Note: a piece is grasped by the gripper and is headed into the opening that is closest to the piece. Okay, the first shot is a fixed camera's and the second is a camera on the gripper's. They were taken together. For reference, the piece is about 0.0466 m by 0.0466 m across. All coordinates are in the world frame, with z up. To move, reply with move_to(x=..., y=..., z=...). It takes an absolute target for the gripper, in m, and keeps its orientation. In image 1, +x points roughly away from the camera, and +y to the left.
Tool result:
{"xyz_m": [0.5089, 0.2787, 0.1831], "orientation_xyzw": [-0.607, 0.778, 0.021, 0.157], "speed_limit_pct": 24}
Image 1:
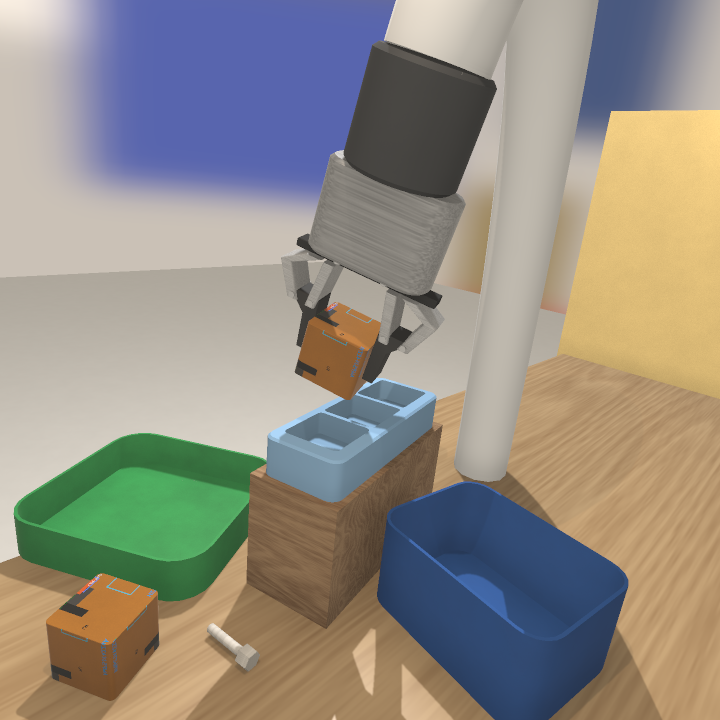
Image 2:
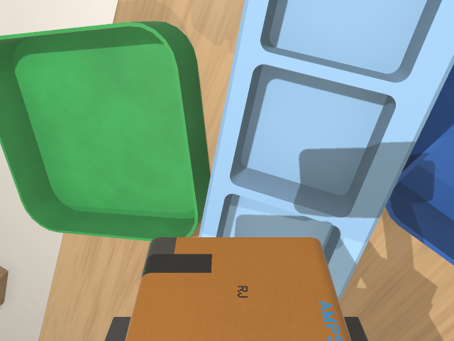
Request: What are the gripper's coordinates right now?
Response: [0.5089, 0.2787, 0.1831]
